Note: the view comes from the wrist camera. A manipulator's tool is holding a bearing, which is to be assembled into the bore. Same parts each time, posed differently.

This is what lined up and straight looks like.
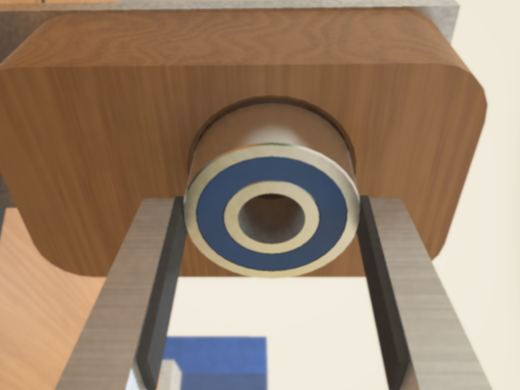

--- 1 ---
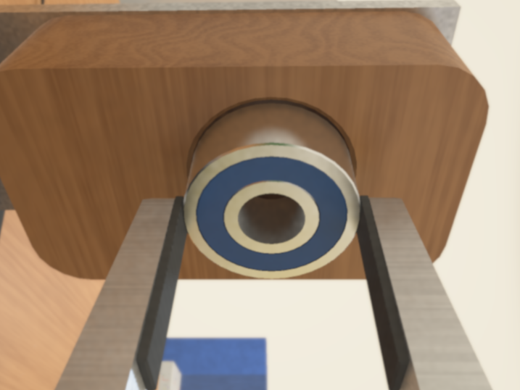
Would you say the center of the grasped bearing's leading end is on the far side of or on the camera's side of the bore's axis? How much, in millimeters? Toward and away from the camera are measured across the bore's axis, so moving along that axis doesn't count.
0 mm
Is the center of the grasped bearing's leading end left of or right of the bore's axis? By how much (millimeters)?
0 mm
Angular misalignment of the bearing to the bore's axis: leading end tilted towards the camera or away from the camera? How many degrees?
0°
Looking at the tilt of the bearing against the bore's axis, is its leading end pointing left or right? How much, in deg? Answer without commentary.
0°
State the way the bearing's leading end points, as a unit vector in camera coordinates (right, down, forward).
[0.01, -0.66, 0.76]
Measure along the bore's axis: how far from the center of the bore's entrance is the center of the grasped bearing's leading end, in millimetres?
0 mm
